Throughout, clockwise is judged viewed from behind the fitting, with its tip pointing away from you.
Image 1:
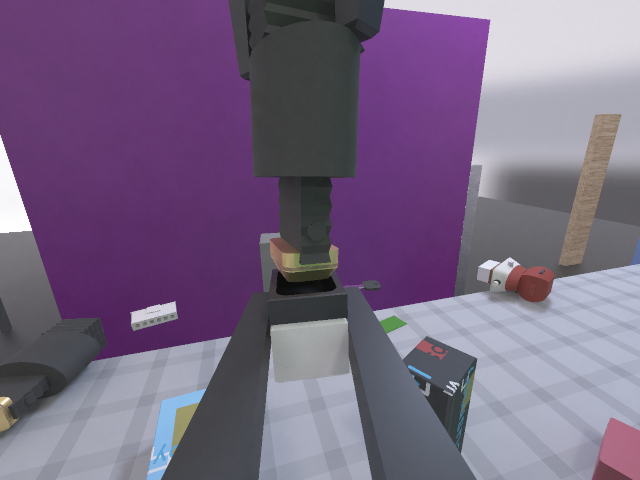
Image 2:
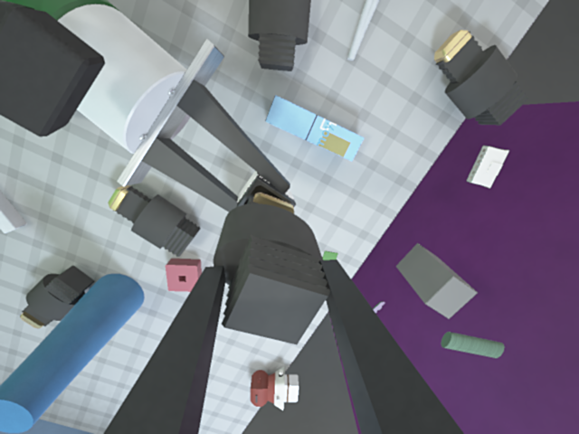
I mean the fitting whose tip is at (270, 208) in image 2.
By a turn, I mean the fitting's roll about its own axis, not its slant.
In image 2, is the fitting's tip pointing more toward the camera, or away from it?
away
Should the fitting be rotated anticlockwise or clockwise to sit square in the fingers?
anticlockwise
